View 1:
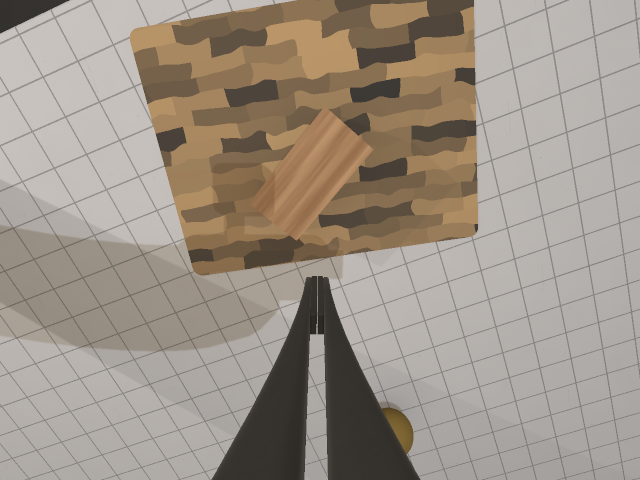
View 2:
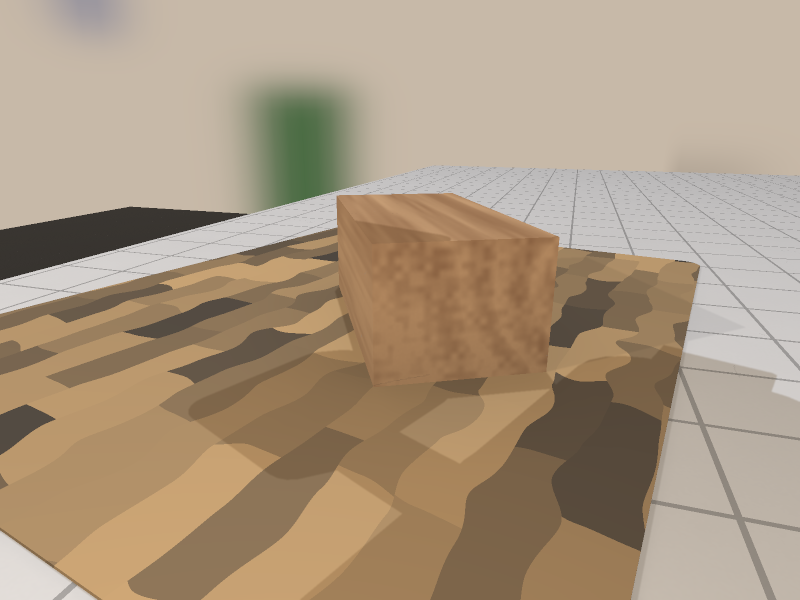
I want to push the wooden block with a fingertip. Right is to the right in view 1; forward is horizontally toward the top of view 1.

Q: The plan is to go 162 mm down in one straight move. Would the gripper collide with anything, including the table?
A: Yes.
